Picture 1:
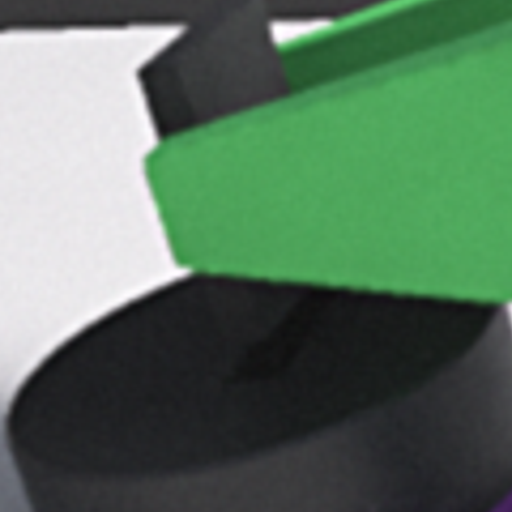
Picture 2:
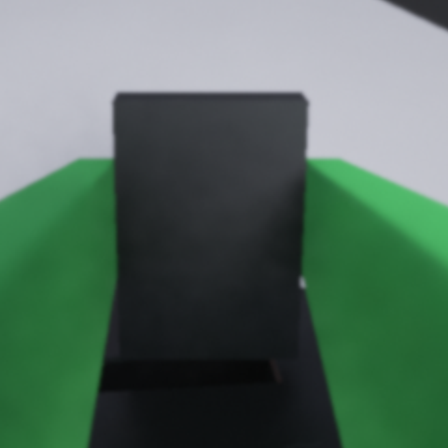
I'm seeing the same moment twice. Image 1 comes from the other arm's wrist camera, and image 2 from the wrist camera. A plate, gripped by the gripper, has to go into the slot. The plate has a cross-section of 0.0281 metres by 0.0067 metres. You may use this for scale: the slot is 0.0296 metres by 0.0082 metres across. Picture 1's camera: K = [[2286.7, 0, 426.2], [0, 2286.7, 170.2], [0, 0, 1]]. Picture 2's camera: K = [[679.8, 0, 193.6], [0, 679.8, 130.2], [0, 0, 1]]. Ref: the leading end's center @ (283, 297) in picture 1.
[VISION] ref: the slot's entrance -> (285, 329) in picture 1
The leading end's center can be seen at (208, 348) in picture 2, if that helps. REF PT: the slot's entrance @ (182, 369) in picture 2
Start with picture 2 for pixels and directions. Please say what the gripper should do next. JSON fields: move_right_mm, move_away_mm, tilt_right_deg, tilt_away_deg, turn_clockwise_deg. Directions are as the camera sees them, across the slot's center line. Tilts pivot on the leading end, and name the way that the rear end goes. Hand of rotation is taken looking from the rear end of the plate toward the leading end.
{"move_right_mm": -4.2, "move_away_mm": -1.2, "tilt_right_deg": 0, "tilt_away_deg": 0, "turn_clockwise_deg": -5}
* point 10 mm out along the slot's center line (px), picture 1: (266, 267)
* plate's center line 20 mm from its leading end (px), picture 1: (244, 172)
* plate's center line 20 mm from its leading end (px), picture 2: (209, 233)
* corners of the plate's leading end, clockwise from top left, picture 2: (123, 336), (292, 336), (298, 360), (119, 360)
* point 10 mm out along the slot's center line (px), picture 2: (182, 314)
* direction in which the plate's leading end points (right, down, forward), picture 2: [0.00, 0.97, 0.25]
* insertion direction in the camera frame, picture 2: [0.00, 0.97, 0.25]
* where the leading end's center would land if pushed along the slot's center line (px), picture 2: (208, 365)
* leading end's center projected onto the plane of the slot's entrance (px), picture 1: (289, 317)
